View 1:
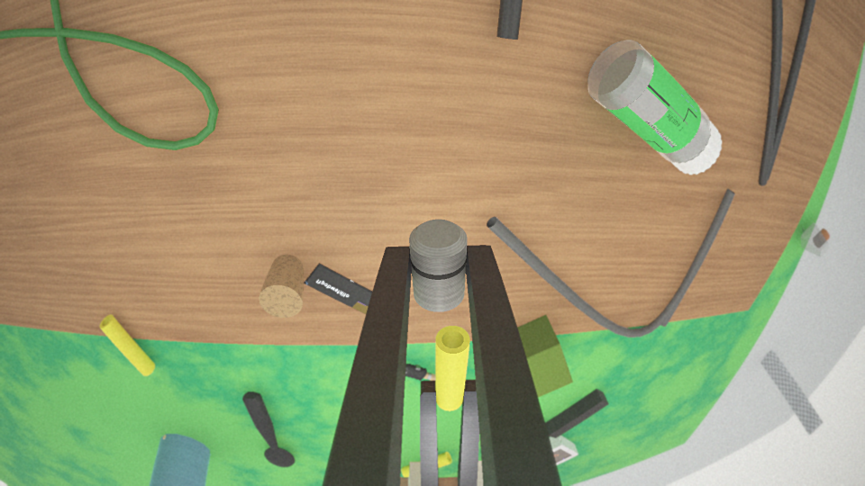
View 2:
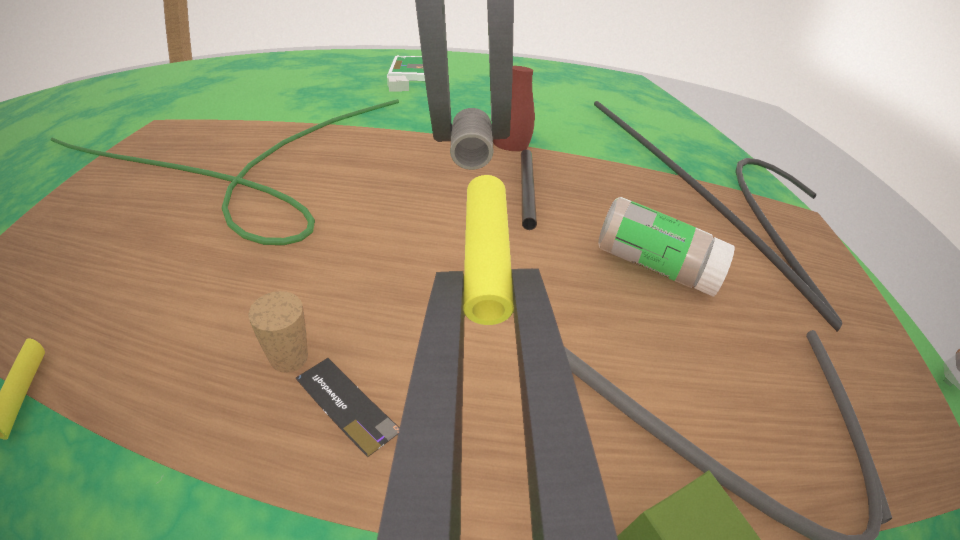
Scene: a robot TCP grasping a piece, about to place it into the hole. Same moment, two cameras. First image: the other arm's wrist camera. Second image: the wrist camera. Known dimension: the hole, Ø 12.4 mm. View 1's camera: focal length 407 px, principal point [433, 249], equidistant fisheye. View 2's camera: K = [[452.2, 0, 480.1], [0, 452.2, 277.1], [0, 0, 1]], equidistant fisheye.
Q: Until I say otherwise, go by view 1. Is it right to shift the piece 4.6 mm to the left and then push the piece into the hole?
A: Yes. It's already straight, so go ahead.
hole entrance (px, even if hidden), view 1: [439, 292]
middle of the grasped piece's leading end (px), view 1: [452, 339]
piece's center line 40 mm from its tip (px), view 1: [449, 390]
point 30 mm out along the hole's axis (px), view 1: [439, 347]
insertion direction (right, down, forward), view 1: [-0.02, -0.74, -0.68]
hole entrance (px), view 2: [471, 152]
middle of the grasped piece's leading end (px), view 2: [486, 191]
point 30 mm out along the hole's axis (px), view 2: [471, 200]
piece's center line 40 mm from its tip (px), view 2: [488, 284]
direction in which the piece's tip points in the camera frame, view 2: [0.00, -0.72, 0.69]
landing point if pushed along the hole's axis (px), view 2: [484, 151]
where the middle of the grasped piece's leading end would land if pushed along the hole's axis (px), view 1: [454, 292]
